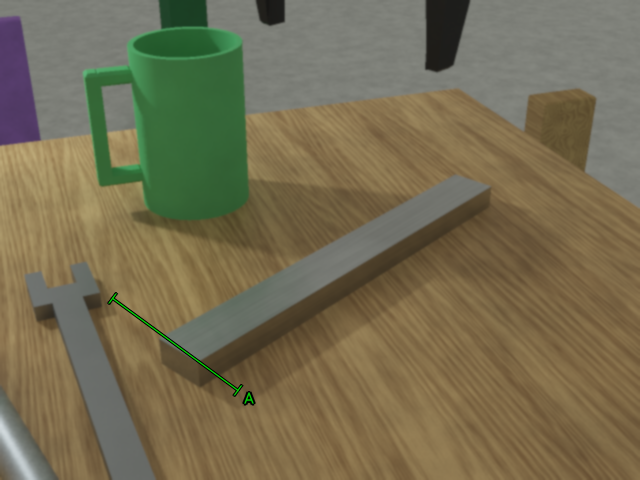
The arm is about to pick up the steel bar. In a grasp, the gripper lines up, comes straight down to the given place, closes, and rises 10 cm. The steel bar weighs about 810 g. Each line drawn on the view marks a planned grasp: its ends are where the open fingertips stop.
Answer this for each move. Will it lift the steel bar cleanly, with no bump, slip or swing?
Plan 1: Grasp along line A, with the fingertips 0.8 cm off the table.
No
